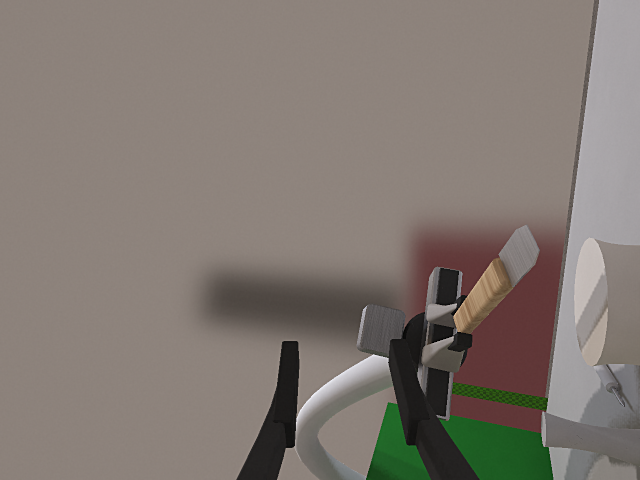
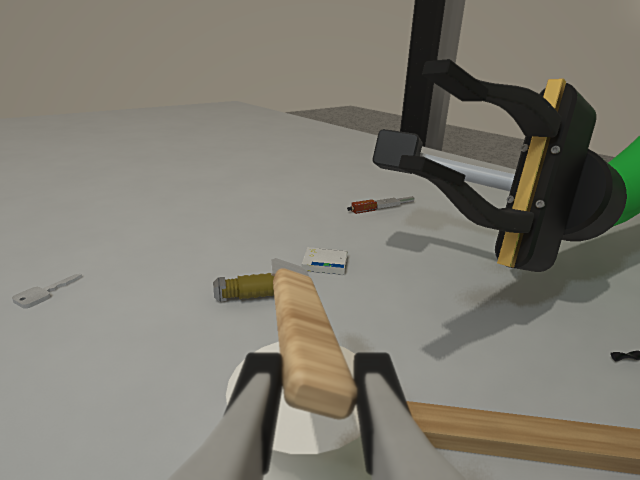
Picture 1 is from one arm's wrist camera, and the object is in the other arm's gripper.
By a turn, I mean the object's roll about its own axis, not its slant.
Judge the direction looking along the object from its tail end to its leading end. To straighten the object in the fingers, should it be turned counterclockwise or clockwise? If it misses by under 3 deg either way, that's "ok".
Counterclockwise
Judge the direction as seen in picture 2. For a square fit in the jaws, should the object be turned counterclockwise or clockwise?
Counterclockwise
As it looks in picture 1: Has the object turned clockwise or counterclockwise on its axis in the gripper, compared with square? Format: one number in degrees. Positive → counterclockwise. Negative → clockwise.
21
